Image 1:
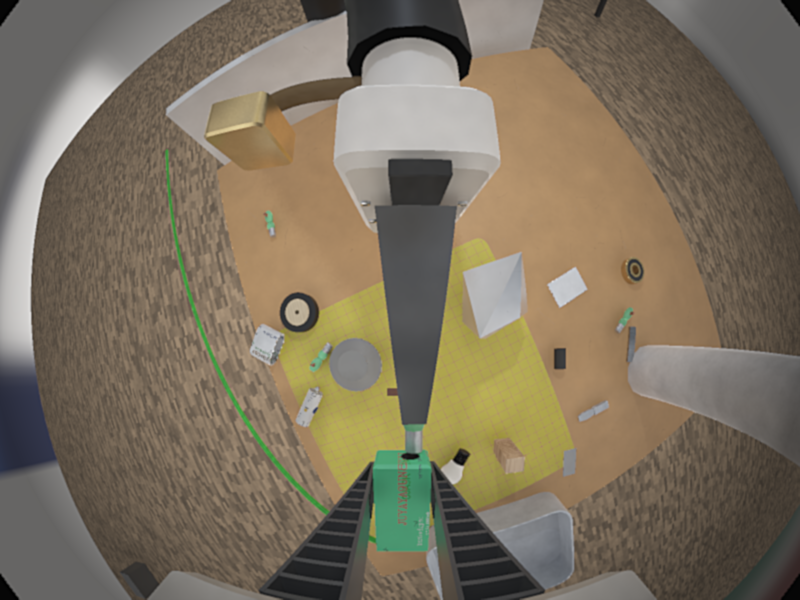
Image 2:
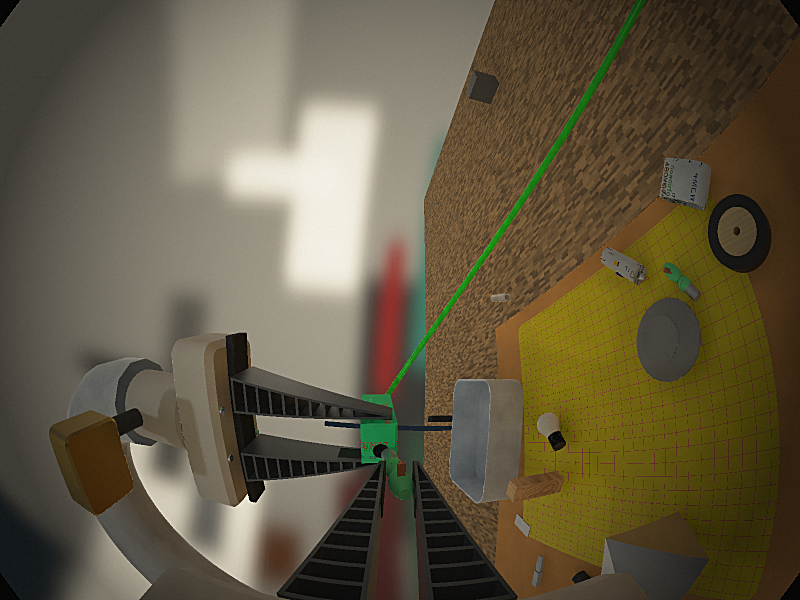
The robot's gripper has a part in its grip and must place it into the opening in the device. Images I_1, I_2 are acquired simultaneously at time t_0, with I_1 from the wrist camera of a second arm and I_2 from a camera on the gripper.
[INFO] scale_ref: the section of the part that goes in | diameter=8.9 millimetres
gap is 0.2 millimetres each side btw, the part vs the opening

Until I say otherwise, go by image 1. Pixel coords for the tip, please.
x=413, y=451

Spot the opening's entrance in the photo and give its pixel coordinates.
x=410, y=456

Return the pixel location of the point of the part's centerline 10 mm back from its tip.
x=413, y=432

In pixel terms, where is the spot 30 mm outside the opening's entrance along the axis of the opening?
x=410, y=400

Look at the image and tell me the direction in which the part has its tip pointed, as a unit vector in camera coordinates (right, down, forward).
[0.00, 0.98, -0.21]

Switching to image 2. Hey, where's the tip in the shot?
x=388, y=454

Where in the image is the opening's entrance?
x=380, y=451

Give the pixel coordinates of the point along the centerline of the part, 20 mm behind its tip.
x=395, y=471

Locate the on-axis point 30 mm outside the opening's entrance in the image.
x=384, y=478

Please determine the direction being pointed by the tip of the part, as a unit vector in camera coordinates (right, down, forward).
[-0.23, -0.01, 0.97]

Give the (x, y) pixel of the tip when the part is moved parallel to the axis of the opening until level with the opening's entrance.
x=387, y=453

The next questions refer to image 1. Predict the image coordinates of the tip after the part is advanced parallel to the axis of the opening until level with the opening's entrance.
x=413, y=452

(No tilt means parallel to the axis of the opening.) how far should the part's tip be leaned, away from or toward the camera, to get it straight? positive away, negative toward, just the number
+7°

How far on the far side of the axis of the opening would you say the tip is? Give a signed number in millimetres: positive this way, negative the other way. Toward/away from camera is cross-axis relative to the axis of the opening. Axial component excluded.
4.2

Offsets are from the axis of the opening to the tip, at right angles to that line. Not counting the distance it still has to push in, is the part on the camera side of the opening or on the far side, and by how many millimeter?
On the far side, 4.2 mm.
